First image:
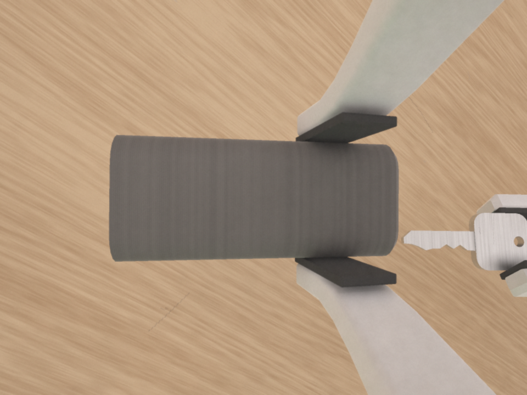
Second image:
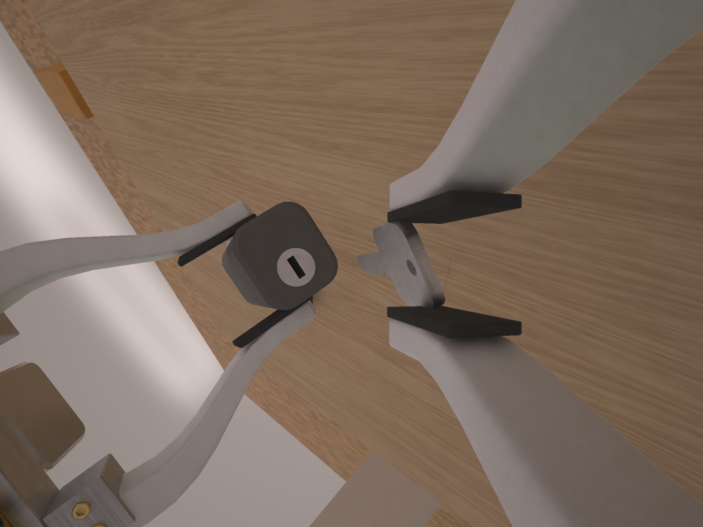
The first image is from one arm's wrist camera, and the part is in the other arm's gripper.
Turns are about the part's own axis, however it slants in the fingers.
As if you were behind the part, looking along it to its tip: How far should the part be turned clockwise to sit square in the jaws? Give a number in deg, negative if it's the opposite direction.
26
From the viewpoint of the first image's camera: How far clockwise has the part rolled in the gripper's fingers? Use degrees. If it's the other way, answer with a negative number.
26
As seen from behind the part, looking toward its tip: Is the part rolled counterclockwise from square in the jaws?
Yes
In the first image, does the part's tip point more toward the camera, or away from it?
Toward
